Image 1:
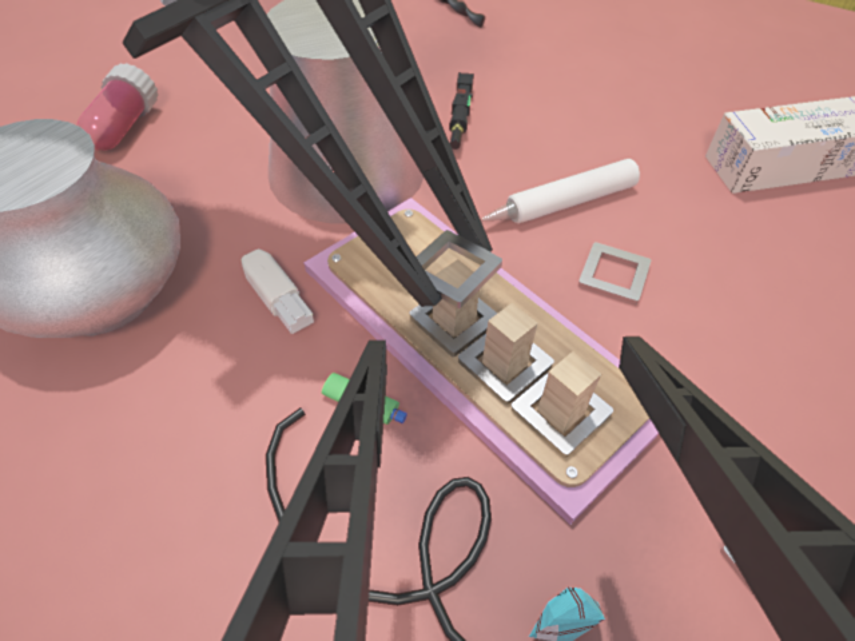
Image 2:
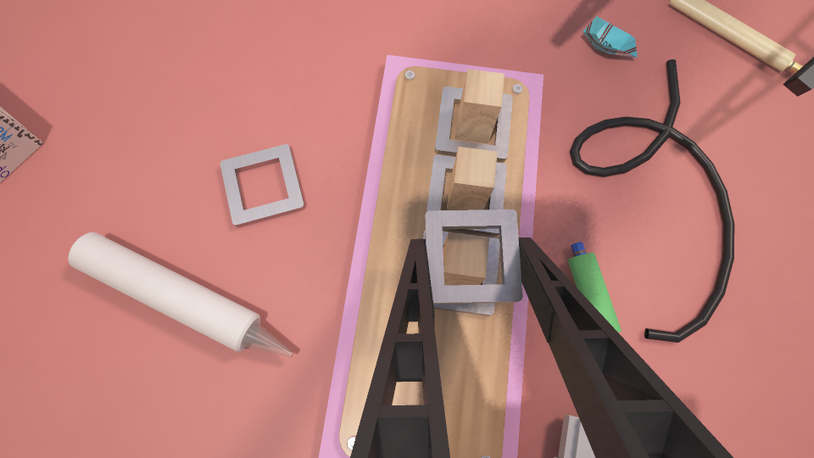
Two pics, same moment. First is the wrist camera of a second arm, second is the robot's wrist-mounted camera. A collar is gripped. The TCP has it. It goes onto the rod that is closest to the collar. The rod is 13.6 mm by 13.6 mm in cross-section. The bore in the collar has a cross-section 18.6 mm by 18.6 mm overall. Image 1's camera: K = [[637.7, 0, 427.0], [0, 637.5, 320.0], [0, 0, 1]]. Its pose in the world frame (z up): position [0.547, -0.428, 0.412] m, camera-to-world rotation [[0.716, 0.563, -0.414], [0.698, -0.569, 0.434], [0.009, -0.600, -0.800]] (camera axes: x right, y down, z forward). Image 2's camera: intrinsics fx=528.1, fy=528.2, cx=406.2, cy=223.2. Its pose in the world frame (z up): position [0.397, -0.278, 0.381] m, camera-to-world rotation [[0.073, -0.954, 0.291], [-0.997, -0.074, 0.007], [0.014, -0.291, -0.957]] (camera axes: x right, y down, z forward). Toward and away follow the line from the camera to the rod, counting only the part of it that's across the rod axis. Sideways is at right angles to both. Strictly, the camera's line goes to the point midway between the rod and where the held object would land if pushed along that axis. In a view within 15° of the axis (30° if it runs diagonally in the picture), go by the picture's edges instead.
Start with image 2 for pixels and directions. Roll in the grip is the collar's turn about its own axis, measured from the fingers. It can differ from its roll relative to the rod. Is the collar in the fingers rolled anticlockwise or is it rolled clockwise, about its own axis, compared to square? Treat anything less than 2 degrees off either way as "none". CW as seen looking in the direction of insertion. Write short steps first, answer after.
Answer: Across its bottom, its midline runs from [425, 258] to [516, 256]
Square in the fingers, that would run from [425, 258] to [516, 256]
So it's rolled about 0°
Final answer: none

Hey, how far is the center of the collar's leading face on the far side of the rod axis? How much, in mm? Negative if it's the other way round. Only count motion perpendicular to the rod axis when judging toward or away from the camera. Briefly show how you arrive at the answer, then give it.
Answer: Image 2: bottom at [471, 257], rod at [466, 254]
Image 1: bottom at [453, 271], rod at [457, 276]
Let g be the gap along the axis, d the offset away from image 2's camera, and s the offset to the right in image 2
s ≈ 1.7 mm
In image 2 it looks -0.1 mm out along the axis: 0.26 g + 0.96 d - 0.02 s = -0.1
In image 1 it looks 2.0 mm out along the axis: 0.66 g - 0.69 d - 0.32 s = 2.0
Solving: g = 2.9 mm, d = -0.9 mm
Final answer: -0.9

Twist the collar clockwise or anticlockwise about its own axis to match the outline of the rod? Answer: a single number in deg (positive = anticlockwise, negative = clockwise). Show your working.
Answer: Across its bottom, its midline runs from [425, 258] to [516, 256]
Matched to the rod, that would run from [426, 251] to [516, 263]
So it's rolled about 9° anticlockwise
Final answer: -9

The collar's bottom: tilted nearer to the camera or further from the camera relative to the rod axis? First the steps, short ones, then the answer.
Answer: If it were straight, the collar would be seen about 15° from end-on
It's seen about 13° from end-on
Its rear end leans 15 - 13 = 2° nearer to the camera, so its bottom points further from the camera
Final answer: Further

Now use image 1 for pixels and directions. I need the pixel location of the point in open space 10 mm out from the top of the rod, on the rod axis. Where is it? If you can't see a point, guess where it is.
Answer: [458, 259]

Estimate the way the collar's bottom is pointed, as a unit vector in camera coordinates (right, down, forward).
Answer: [0.03, 0.63, 0.78]

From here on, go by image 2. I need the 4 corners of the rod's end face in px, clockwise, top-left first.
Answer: [448, 232], [489, 237], [485, 278], [443, 272]

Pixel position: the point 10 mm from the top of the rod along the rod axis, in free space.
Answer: [470, 247]

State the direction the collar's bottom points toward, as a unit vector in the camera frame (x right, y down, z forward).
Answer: [-0.01, 0.24, 0.97]

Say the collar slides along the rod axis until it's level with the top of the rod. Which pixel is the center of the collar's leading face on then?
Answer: [470, 259]

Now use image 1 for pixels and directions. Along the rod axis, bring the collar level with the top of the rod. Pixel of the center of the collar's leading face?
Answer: [452, 275]
